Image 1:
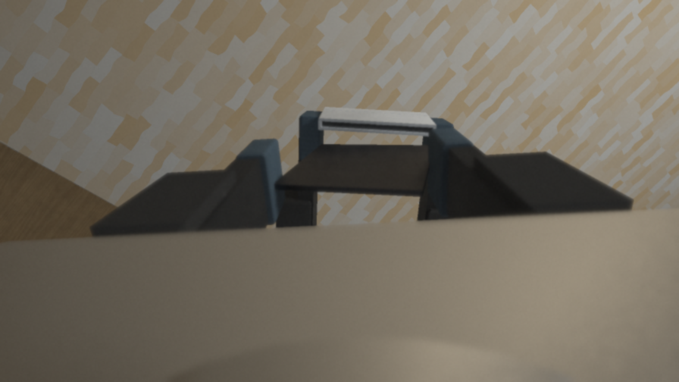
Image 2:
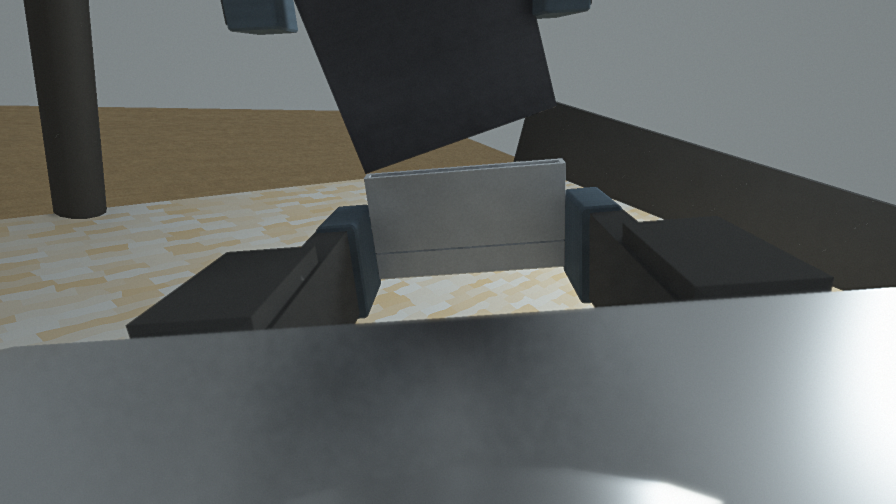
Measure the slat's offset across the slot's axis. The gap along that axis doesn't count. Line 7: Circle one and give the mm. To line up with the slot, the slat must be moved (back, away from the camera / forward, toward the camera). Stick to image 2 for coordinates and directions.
Back, away from the camera, 7 mm
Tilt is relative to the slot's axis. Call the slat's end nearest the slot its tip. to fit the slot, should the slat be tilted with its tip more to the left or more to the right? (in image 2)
left
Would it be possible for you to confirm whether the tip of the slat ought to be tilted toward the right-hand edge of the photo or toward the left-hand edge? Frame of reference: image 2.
It ought to be tilted toward the left-hand edge.
